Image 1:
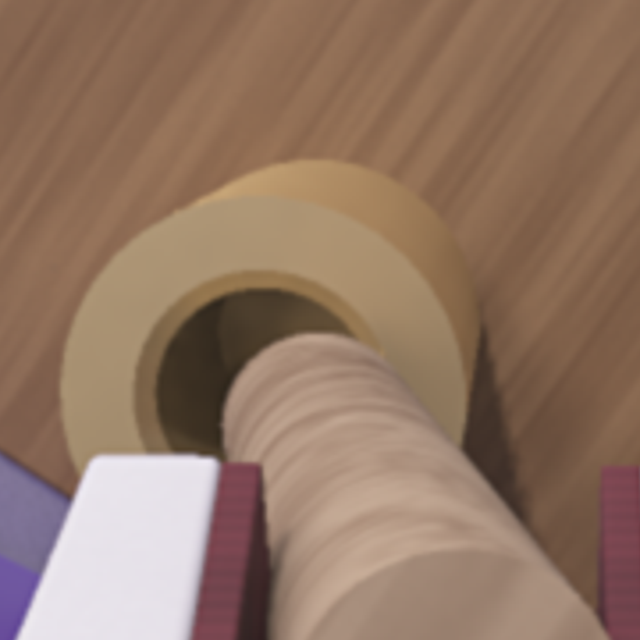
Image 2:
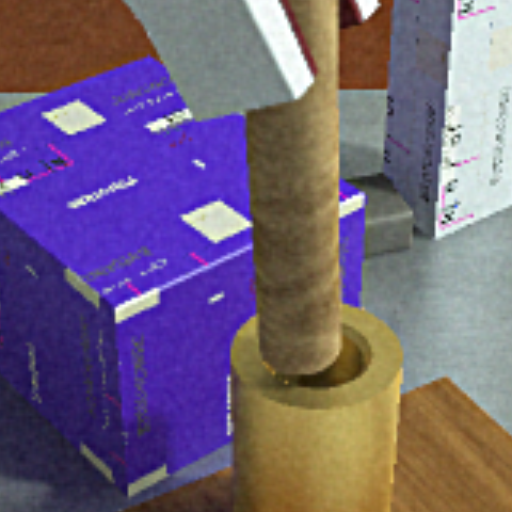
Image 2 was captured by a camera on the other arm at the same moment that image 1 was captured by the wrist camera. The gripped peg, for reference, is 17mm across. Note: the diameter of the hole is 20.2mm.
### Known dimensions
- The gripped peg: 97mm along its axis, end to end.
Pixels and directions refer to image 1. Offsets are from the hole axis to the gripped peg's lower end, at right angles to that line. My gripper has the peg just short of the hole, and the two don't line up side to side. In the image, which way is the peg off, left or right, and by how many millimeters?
Right, 5.6 mm

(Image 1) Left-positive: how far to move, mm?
5.6 mm

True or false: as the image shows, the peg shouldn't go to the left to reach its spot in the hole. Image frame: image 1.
False

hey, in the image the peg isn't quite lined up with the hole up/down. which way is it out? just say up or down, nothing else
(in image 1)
down

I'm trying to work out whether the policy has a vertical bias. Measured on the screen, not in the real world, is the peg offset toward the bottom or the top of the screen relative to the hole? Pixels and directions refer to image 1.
Bottom

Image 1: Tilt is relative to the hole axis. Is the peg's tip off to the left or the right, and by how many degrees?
The left, 9°

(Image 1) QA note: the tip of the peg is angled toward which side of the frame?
Left

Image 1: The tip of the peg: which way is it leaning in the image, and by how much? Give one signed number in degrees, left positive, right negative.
9°
